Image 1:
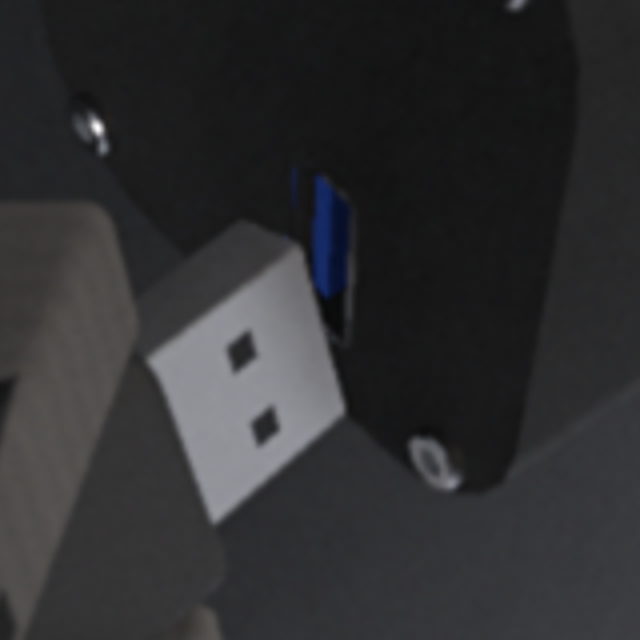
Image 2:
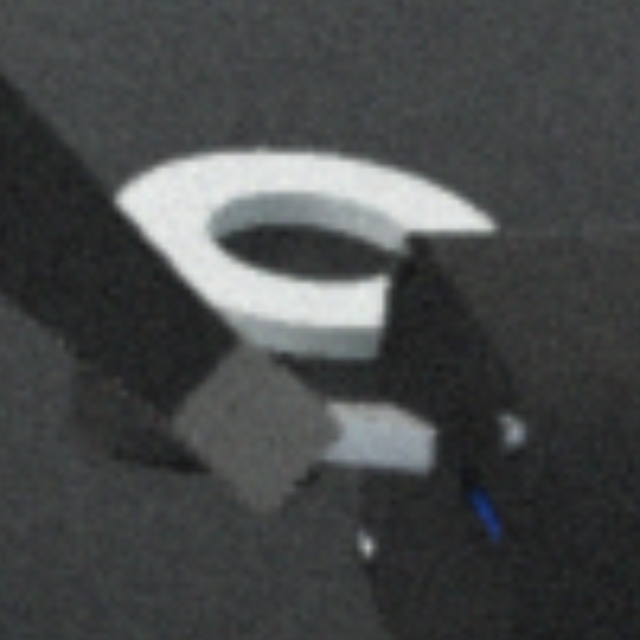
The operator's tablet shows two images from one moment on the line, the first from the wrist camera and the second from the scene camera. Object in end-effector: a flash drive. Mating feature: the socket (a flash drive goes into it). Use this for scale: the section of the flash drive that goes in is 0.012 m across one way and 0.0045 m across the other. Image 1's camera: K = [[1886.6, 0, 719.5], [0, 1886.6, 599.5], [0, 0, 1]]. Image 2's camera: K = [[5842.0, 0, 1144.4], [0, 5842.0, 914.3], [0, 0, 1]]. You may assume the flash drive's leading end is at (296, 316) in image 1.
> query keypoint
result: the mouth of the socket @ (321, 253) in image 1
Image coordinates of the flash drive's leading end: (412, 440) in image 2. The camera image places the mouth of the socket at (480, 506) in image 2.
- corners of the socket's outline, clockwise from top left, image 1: (295, 153), (352, 206), (344, 344), (293, 295)
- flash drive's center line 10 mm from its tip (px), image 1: (165, 421)
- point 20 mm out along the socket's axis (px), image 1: (32, 417)
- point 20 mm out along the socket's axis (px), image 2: (286, 513)
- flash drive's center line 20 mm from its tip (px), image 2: (222, 420)
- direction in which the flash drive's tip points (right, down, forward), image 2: [0.87, 0.06, 0.49]
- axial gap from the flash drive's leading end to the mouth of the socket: 6 mm
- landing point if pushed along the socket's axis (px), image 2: (474, 438)
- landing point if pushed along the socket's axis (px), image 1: (386, 264)

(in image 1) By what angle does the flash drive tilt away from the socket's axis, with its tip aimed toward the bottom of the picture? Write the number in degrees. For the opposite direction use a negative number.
-7

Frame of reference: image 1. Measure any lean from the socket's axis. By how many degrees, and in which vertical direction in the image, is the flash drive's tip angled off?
7° up

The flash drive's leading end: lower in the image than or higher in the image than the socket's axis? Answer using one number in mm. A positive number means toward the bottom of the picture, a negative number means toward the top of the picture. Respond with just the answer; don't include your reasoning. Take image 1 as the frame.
2

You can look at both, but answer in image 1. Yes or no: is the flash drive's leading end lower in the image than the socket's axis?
yes

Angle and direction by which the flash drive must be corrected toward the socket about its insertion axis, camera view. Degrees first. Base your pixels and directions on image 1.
18° clockwise

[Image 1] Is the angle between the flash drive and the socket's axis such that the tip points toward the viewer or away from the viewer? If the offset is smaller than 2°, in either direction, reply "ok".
away

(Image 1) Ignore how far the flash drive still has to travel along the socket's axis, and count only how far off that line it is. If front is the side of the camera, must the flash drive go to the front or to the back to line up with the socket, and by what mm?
To the back, 6 mm.

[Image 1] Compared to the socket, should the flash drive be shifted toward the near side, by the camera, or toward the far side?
Toward the far side, 6 mm.
